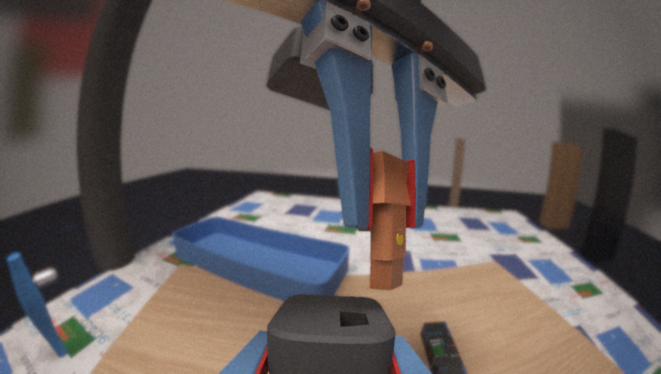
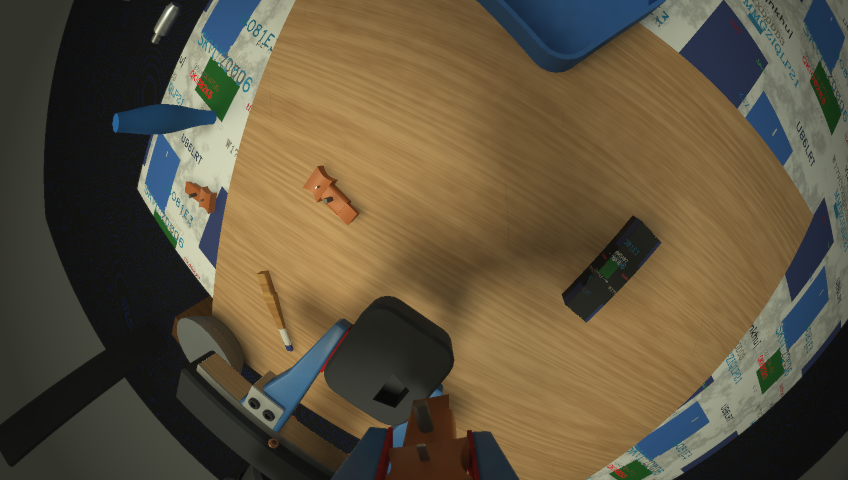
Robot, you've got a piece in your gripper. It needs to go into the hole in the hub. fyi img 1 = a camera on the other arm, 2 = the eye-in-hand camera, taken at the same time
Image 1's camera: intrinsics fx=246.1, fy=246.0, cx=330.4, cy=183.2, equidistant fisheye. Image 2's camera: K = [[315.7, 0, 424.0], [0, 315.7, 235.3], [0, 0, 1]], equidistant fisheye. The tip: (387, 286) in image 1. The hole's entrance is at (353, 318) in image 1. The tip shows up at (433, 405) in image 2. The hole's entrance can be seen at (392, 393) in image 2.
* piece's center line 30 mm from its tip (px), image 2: (428, 467)
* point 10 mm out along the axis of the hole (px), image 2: (388, 408)
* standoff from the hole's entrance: 0.008 m
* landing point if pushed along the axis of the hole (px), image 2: (433, 394)
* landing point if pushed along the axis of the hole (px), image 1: (386, 309)
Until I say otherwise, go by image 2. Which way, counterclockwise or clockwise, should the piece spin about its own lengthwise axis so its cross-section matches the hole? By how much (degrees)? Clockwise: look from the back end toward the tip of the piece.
counterclockwise, 42 degrees
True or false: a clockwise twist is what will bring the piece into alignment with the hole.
False
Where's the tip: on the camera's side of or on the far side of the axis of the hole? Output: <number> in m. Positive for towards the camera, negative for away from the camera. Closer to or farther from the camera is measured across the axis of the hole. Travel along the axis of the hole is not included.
0.002
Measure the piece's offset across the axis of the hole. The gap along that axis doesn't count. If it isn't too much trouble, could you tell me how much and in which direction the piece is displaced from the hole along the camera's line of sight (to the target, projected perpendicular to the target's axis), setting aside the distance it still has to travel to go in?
2 mm toward the camera
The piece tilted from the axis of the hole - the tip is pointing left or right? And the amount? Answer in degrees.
right, 2 degrees
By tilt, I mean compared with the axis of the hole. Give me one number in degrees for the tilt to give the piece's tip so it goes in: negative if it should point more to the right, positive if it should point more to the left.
+2°
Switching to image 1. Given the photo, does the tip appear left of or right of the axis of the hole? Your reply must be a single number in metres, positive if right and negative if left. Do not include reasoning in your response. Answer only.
0.009
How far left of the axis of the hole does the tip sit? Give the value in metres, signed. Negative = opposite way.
-0.009
